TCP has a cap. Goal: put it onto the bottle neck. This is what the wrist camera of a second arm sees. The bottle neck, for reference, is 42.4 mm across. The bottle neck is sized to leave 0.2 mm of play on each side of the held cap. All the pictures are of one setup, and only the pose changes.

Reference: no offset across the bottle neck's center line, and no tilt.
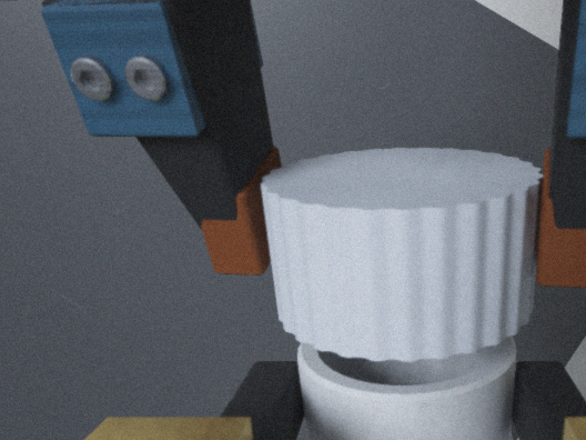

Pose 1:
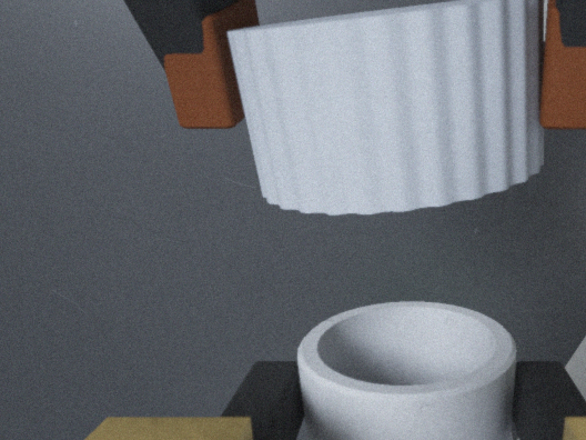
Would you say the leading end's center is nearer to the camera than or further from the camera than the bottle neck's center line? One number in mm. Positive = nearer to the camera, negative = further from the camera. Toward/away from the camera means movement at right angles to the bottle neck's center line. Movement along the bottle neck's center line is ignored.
0.0
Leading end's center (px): (401, 172)

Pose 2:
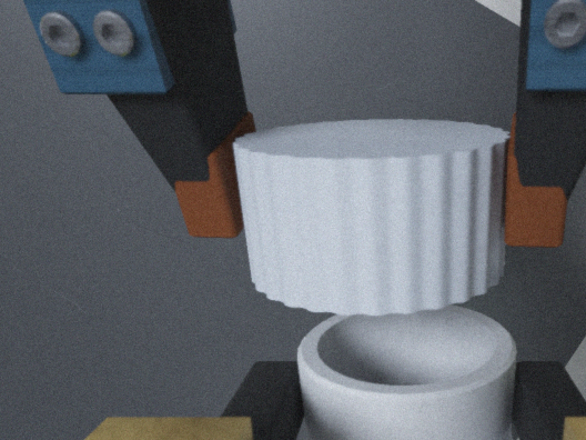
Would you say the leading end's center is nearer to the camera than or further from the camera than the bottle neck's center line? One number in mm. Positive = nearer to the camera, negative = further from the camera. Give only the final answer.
-4.9
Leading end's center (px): (378, 268)

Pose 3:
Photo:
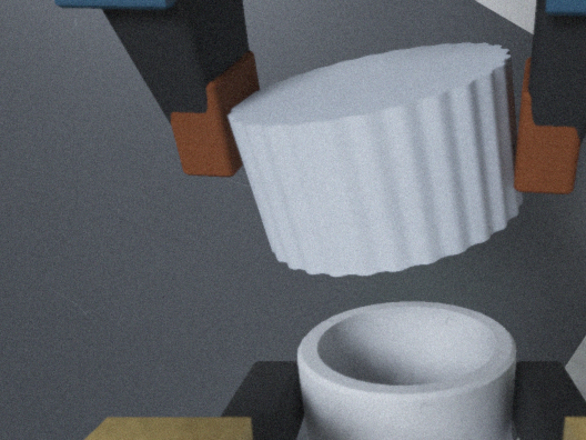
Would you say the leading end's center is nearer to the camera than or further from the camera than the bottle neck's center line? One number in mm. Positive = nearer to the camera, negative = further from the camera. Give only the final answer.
-7.6
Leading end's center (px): (394, 216)

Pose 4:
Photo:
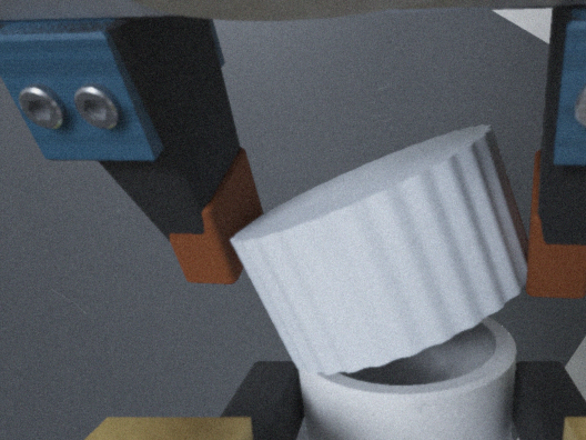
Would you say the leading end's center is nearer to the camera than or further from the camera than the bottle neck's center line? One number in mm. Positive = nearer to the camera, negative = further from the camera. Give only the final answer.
3.0
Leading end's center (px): (410, 306)

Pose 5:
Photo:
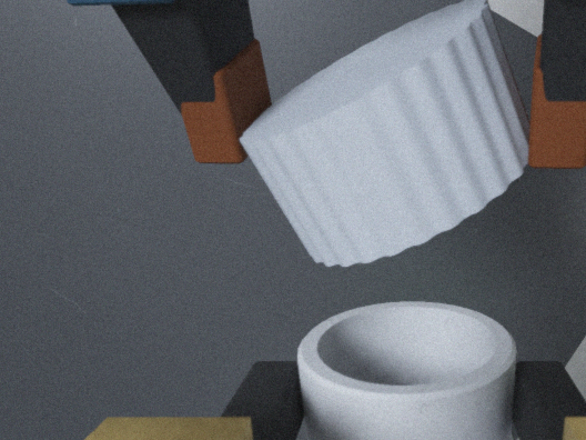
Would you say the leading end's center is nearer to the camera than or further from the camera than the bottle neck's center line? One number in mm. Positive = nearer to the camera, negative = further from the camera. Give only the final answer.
-12.2
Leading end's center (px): (417, 192)

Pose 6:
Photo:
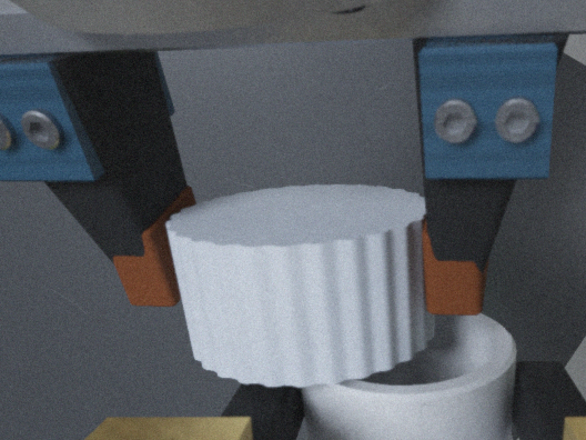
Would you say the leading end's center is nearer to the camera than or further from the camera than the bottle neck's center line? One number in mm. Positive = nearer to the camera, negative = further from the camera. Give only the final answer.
-4.9
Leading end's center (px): (315, 331)

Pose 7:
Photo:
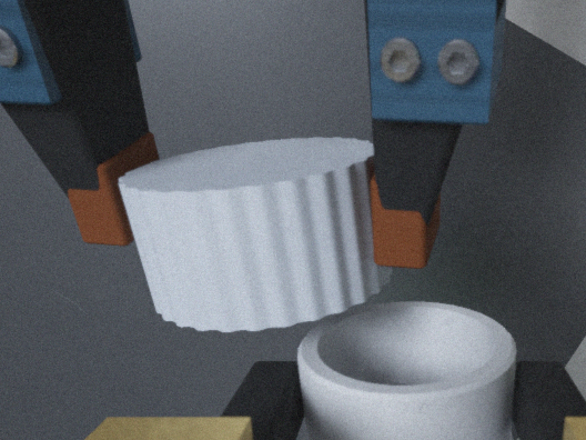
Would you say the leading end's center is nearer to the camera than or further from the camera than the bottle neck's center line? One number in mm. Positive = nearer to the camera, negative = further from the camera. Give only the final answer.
-14.0
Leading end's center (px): (275, 282)
